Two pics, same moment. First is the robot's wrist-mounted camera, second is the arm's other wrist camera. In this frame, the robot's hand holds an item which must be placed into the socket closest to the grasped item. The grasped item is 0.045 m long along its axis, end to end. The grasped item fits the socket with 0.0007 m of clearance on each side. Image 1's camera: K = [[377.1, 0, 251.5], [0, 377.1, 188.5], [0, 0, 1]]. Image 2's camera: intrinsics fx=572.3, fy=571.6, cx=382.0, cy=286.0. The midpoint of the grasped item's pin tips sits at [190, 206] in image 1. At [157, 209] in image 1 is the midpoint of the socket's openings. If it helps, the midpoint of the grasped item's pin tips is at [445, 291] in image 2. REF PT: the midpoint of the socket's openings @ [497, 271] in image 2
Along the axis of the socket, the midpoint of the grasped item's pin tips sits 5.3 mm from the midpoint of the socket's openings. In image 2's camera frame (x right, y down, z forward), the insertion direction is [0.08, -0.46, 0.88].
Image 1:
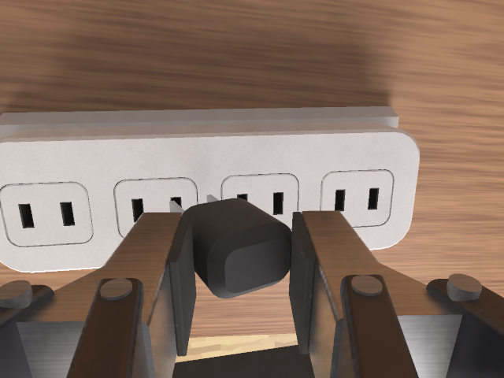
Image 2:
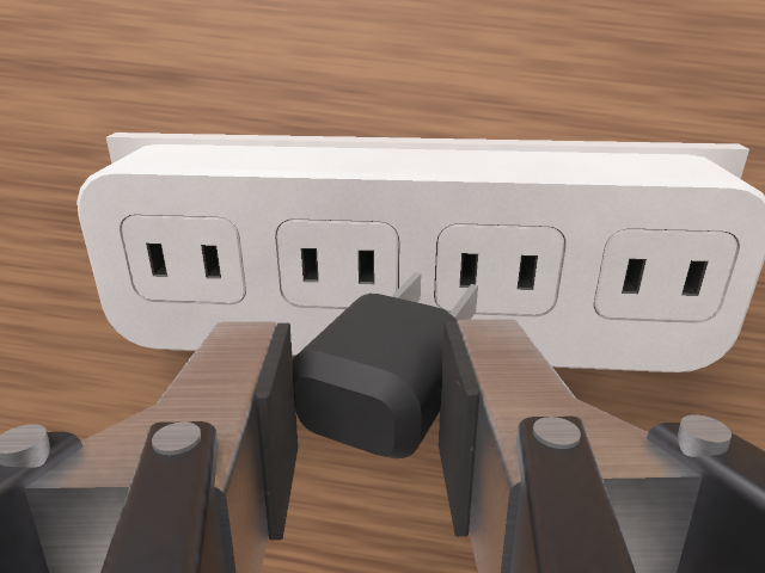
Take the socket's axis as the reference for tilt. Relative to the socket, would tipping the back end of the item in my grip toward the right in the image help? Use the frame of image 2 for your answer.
Yes
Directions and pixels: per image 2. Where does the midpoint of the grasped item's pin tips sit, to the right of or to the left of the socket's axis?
Left
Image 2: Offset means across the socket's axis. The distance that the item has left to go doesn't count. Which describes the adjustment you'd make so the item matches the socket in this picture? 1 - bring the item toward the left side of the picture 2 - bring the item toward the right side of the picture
2
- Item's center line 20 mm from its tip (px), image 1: [215, 227]
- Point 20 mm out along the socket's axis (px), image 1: [150, 233]
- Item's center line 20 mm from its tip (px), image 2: [408, 336]
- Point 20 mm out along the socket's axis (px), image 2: [508, 318]
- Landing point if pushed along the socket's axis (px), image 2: [445, 279]
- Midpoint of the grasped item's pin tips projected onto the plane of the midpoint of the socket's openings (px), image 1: [191, 201]
